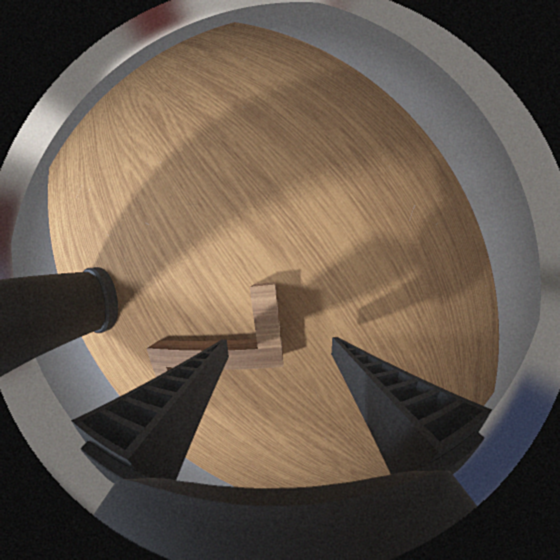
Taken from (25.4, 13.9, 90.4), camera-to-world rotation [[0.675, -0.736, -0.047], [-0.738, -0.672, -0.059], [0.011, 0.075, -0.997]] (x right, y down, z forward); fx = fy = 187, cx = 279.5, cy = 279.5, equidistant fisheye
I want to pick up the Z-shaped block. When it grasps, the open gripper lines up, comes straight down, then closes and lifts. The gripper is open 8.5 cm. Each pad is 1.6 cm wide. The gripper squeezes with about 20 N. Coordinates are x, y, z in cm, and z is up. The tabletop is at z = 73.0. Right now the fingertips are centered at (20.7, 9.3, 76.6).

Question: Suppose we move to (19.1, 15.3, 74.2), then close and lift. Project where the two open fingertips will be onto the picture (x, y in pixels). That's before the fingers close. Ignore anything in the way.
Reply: (179, 306) and (265, 306)

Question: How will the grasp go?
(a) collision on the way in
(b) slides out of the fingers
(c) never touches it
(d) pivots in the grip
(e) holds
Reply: a

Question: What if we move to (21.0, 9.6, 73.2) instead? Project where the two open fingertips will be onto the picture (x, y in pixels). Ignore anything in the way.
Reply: (236, 329) and (322, 327)

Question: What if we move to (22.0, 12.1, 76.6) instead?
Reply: (211, 315) and (319, 313)

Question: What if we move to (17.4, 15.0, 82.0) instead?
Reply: (120, 349) and (238, 365)

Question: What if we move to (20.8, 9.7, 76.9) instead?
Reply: (224, 346) and (330, 344)
